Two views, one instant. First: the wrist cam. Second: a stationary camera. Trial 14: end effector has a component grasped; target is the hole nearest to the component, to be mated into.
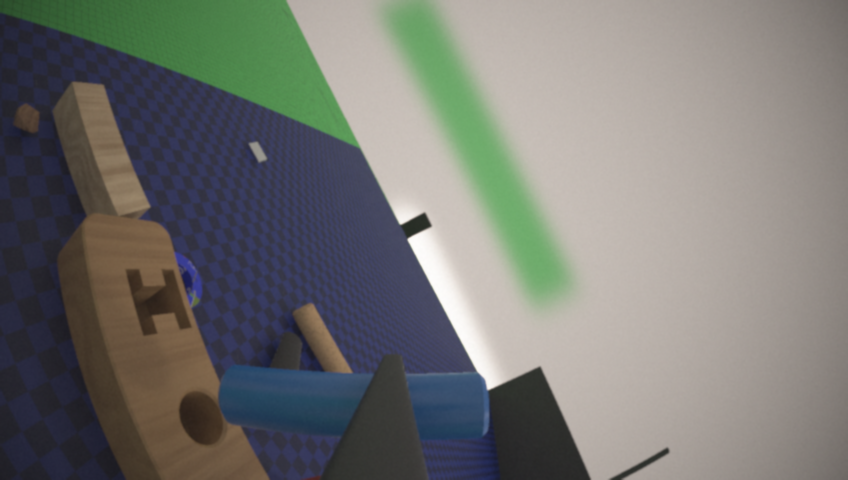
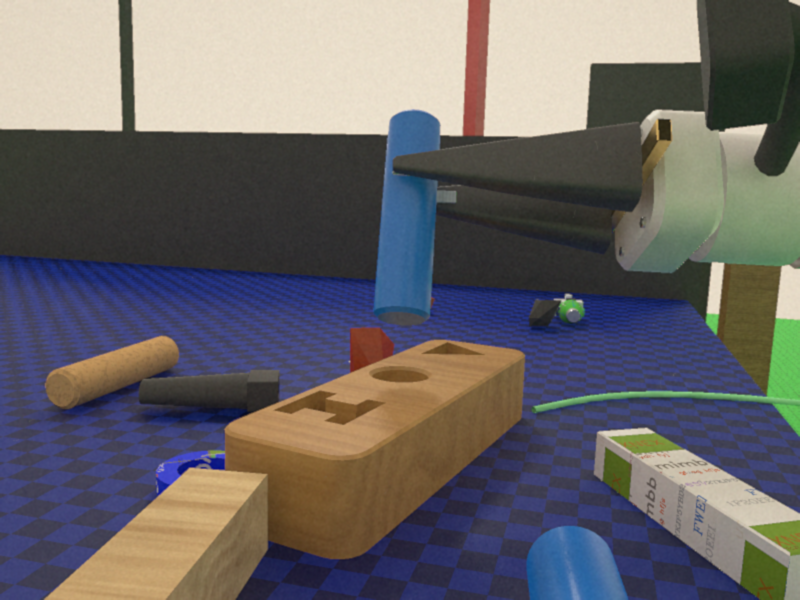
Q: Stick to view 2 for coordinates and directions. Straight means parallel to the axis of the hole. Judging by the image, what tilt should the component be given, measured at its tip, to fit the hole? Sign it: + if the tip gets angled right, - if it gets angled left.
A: 2.1°
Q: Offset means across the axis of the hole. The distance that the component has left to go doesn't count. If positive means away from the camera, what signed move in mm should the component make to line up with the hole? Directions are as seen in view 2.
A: +6 mm
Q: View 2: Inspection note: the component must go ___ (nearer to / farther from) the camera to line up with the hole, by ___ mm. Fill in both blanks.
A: Farther from, 6 mm
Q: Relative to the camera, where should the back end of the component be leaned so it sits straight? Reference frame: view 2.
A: Toward the camera
